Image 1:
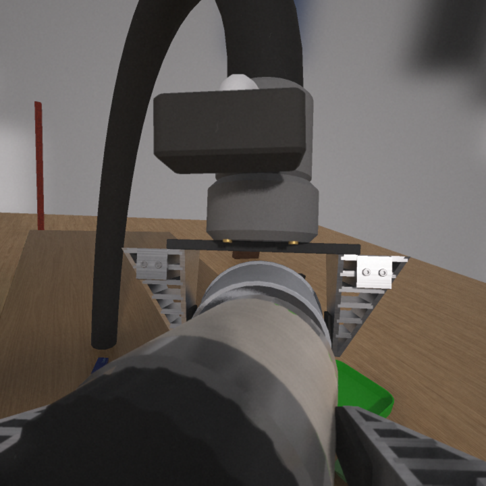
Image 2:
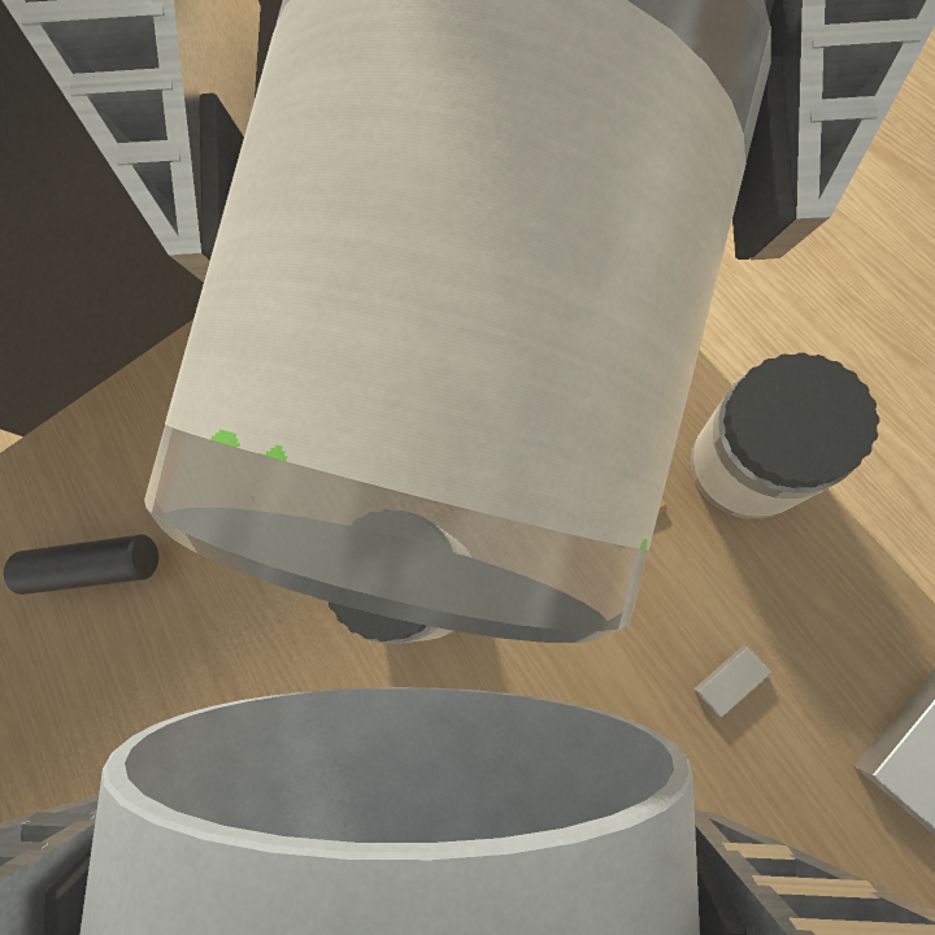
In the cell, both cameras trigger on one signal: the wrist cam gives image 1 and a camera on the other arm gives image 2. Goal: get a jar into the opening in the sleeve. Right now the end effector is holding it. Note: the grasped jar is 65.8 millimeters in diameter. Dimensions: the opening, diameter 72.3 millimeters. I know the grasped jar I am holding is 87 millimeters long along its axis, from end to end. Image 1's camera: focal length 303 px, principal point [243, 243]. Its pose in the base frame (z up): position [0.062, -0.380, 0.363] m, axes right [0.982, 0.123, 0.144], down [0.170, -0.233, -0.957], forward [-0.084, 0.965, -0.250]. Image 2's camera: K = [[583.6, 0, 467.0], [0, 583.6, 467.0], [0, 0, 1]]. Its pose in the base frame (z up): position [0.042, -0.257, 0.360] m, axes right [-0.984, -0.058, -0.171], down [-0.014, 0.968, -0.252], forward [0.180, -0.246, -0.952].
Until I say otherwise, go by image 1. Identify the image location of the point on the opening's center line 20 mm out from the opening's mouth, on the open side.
[254, 374]

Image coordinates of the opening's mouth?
[256, 351]

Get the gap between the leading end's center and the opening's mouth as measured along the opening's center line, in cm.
2.4 cm

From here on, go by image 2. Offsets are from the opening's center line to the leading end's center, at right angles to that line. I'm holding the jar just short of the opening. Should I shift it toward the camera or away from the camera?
I should shift it away from the camera.

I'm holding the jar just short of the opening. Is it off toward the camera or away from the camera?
It's off toward the camera.

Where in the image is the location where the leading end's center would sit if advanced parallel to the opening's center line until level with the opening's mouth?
[386, 744]

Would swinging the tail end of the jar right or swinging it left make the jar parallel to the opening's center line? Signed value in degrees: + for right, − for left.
-12.1

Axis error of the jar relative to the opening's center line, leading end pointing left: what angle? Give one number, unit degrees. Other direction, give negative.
+12.1

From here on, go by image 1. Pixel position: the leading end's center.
[260, 368]

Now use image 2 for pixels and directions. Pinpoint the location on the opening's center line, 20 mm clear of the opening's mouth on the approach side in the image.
[416, 593]

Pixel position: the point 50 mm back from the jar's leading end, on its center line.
[484, 228]

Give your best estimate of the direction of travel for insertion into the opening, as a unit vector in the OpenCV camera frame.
[-0.03, 0.98, -0.19]

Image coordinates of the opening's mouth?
[410, 733]

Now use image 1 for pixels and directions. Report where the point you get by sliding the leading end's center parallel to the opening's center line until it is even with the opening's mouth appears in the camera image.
[261, 340]

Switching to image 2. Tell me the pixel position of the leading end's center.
[395, 562]

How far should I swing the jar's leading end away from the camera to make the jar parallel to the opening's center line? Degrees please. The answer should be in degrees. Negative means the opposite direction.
-10.6

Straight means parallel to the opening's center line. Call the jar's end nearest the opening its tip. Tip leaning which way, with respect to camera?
Away from the camera.

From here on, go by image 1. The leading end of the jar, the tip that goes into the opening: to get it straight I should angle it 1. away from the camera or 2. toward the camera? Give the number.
2
